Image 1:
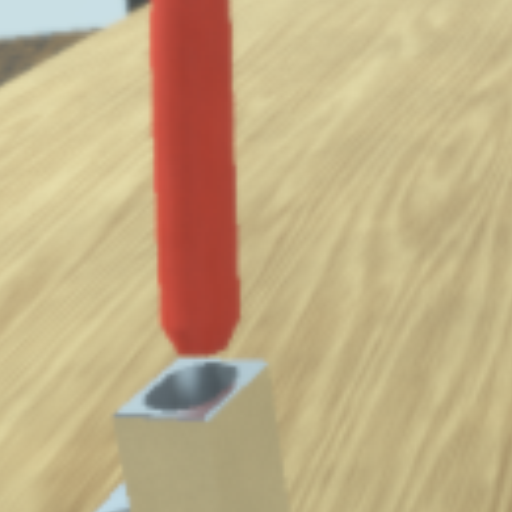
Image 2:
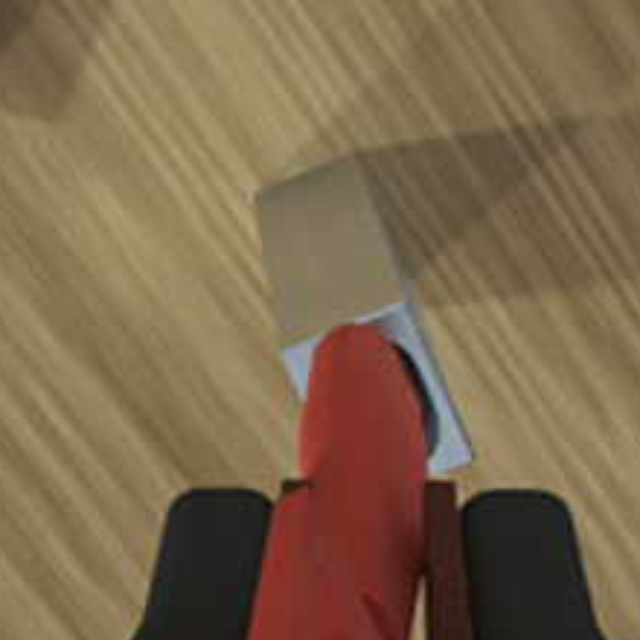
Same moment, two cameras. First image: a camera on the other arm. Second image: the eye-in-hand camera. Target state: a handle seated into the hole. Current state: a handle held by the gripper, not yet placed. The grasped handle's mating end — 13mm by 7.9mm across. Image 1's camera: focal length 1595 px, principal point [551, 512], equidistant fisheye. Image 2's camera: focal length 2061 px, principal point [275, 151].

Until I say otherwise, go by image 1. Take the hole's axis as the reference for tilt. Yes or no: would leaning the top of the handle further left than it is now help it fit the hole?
yes

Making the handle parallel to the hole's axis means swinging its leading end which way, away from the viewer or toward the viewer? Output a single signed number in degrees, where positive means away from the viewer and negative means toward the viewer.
12

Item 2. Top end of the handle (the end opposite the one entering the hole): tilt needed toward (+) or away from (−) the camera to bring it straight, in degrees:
12°

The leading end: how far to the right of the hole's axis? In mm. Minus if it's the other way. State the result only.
2.1

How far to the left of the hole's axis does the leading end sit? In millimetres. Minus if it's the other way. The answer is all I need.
-2.1

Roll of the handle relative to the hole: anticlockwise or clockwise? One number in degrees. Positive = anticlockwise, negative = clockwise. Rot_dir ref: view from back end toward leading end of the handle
2

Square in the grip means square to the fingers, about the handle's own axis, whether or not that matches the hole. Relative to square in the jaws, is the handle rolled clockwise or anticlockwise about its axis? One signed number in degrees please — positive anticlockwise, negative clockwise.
25

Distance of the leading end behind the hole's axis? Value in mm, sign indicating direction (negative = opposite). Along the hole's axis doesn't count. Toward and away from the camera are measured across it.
3.6
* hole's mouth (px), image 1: [191, 386]
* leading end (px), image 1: [202, 352]
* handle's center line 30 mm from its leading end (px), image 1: [193, 113]
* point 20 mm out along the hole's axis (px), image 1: [168, 233]
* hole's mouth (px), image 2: [380, 408]
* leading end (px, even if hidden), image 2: [366, 382]
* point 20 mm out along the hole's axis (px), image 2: [405, 497]
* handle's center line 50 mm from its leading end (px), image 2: [365, 509]
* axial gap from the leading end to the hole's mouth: 2.9 mm
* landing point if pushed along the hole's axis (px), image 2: [363, 371]
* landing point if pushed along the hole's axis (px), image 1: [205, 373]

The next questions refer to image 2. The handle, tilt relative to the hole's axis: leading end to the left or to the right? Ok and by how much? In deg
right, 3°

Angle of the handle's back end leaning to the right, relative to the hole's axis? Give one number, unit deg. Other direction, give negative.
-3

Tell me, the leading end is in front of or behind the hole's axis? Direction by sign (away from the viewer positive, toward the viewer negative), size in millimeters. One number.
-4.1

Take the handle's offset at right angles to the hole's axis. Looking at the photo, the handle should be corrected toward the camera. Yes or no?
No
